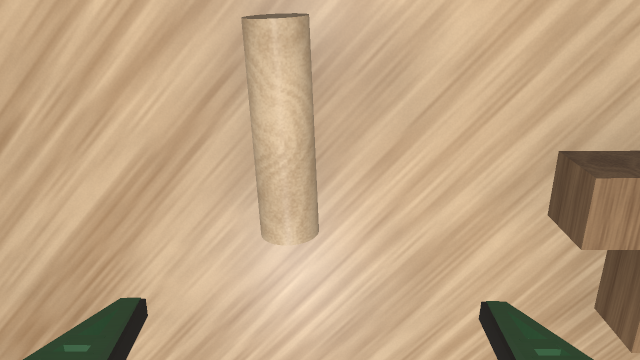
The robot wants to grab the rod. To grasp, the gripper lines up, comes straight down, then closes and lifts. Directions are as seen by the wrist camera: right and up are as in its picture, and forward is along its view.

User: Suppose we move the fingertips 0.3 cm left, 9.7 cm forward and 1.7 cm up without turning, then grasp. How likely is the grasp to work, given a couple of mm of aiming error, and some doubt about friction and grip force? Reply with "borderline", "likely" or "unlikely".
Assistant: likely
